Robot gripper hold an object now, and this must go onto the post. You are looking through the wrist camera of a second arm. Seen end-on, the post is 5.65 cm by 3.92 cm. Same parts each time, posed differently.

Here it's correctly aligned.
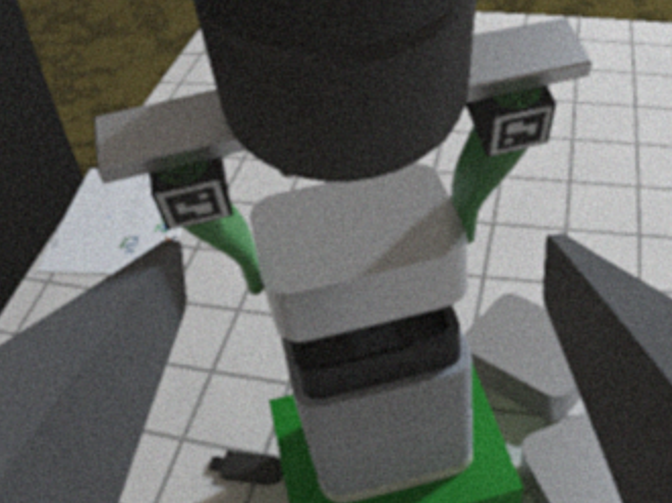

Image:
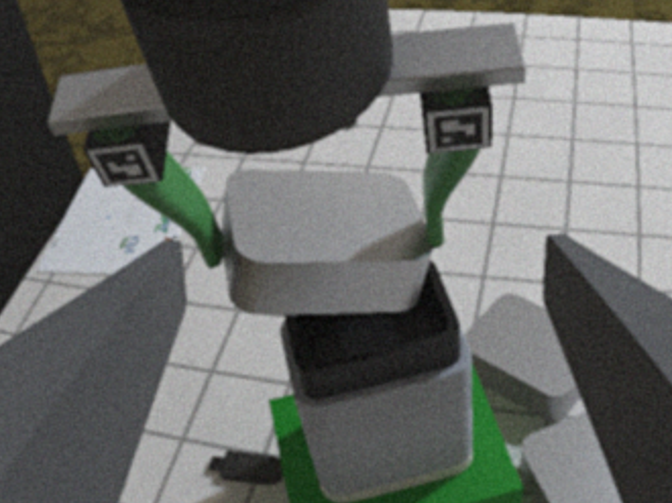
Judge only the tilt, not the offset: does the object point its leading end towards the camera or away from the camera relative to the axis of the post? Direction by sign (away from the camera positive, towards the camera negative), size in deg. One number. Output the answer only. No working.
-1

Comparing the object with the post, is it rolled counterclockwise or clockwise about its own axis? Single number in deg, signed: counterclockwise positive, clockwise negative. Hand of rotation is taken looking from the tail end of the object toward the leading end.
0

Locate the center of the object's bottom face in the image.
(317, 265)

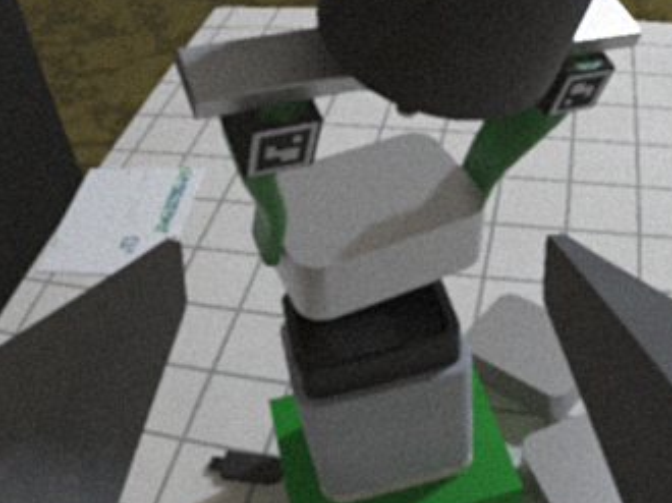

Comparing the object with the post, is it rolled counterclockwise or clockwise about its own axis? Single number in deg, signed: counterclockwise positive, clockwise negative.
12

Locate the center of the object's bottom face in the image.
(370, 246)

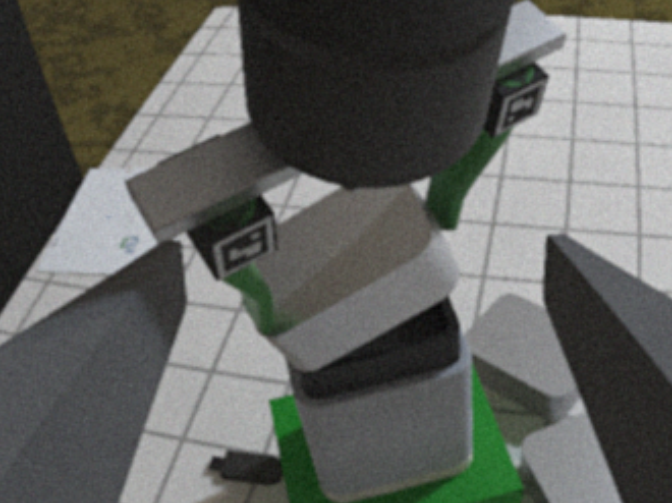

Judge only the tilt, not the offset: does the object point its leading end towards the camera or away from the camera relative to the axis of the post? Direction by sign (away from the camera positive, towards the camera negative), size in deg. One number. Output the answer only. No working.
3

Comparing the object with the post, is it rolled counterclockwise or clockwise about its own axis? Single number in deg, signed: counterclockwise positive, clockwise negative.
2

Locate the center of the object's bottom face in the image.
(362, 284)

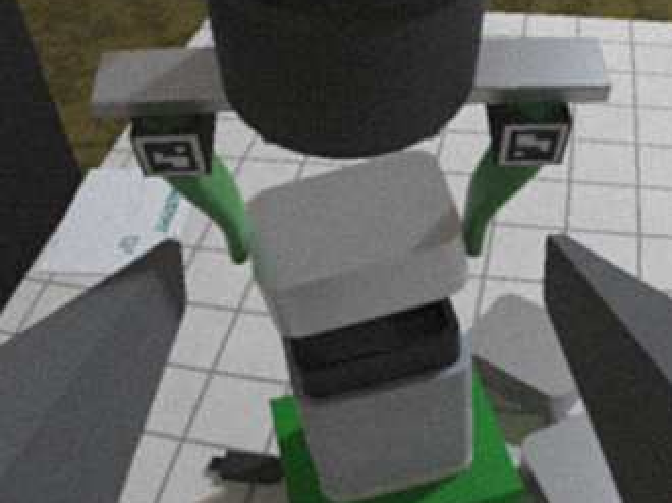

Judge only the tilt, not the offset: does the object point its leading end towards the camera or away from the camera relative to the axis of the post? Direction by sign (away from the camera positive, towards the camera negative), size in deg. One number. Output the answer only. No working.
1

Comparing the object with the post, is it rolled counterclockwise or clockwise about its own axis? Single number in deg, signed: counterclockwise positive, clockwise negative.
-3

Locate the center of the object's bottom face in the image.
(363, 265)

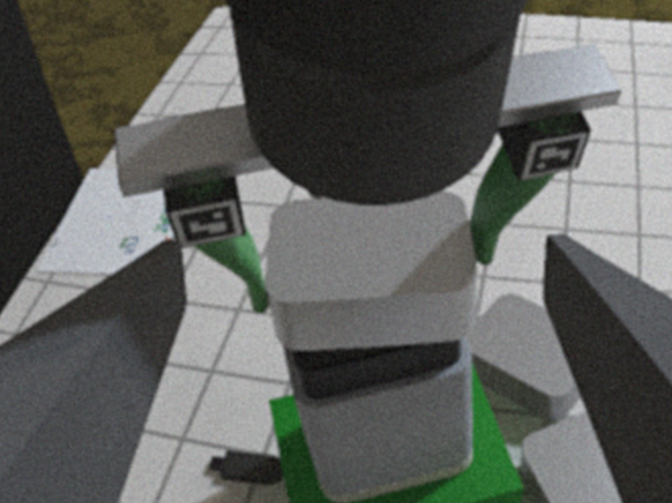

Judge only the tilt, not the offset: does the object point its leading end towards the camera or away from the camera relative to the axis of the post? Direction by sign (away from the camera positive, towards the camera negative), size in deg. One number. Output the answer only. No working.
0

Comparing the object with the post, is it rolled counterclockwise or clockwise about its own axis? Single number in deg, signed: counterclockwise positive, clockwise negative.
-11

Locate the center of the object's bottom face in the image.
(373, 292)
